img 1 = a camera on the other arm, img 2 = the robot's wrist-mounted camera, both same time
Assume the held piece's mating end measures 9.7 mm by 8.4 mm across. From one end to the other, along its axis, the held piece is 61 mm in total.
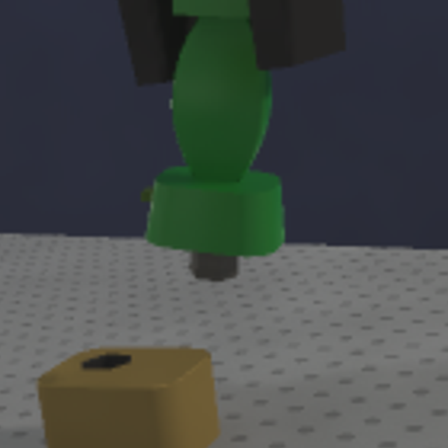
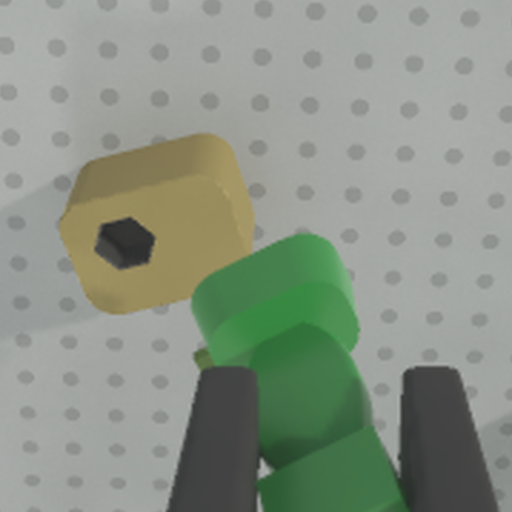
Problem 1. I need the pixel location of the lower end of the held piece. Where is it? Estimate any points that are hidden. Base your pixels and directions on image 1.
(213, 274)
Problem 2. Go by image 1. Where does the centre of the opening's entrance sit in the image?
(106, 362)
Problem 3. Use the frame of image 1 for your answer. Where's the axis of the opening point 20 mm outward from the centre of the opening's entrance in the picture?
(92, 270)
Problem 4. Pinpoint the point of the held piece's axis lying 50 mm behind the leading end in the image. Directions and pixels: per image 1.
(226, 4)
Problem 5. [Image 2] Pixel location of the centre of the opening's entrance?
(124, 244)
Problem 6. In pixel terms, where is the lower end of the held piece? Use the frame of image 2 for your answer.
(264, 272)
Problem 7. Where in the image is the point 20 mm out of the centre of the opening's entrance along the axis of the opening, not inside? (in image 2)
(107, 307)
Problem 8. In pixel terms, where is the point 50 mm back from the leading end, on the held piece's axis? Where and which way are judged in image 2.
(332, 488)
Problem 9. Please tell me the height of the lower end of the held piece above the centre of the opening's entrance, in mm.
18.7 mm
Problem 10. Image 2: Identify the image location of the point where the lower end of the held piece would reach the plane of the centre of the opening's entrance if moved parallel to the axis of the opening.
(267, 215)
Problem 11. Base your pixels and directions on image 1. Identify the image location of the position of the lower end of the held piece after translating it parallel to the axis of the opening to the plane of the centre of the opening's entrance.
(224, 365)
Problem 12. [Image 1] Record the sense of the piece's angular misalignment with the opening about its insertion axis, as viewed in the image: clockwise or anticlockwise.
anticlockwise
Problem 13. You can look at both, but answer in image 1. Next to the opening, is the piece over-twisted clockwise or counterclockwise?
counterclockwise
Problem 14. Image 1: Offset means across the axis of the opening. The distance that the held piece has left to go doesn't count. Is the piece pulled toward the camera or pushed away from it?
pulled
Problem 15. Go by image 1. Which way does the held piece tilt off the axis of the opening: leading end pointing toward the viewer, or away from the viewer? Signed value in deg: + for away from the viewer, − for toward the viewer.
+7.9
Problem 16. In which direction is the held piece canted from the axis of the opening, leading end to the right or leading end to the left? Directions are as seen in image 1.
left
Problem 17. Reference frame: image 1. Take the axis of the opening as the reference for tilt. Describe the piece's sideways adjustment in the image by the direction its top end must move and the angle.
Left, 8.4°
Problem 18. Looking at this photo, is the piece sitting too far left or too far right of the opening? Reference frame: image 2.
It's sitting too far right.
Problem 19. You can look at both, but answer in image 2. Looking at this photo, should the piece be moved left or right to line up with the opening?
It should be moved left.
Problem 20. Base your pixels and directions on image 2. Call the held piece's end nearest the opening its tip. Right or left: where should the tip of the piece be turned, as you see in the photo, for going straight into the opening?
right
